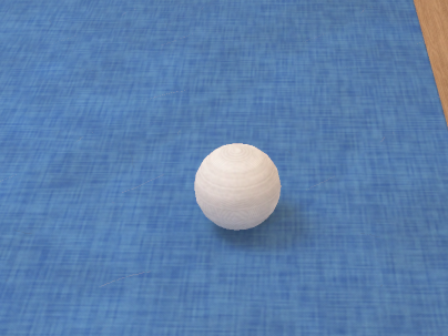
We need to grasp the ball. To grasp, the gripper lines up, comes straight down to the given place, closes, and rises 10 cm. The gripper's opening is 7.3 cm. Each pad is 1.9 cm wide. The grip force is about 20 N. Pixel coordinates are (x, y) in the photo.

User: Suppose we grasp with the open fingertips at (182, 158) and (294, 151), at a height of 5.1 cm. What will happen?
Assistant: It slips out of the fingers as they lift.
